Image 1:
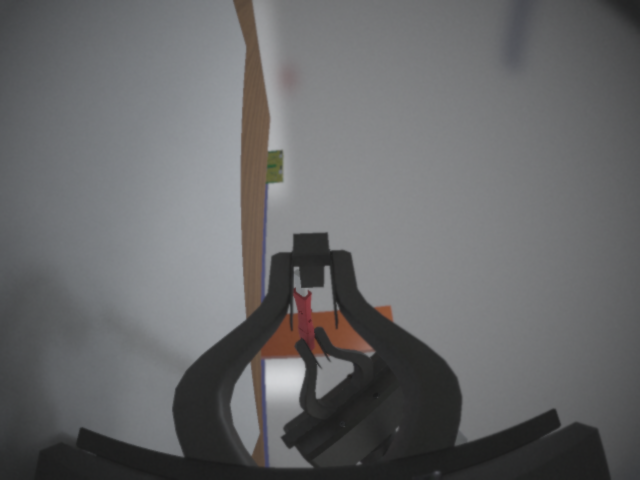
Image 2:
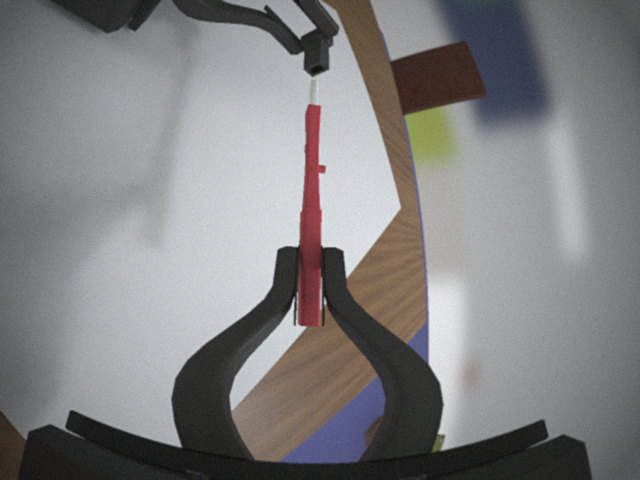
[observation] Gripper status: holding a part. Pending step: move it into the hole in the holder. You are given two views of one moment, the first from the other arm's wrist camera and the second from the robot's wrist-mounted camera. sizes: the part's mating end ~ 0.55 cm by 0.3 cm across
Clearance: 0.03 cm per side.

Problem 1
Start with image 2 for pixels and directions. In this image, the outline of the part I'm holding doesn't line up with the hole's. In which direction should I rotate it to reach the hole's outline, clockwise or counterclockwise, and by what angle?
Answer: Clockwise, 41°.
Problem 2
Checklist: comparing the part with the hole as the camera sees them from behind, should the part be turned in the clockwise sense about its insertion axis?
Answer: Yes
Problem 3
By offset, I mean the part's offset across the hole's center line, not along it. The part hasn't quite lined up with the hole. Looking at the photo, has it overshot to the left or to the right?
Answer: It has overshot to the left.
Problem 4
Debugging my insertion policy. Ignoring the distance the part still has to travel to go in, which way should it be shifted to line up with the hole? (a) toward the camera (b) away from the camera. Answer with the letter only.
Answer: a
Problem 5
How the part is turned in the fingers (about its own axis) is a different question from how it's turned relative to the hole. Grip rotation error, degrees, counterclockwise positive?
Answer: -12°
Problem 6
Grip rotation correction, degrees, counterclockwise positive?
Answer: +12°
